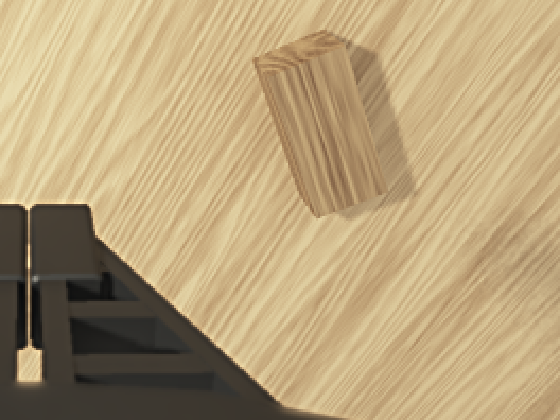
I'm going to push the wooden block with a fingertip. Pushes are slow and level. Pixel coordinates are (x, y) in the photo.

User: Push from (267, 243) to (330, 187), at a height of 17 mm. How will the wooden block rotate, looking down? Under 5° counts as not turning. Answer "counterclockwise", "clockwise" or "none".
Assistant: counterclockwise
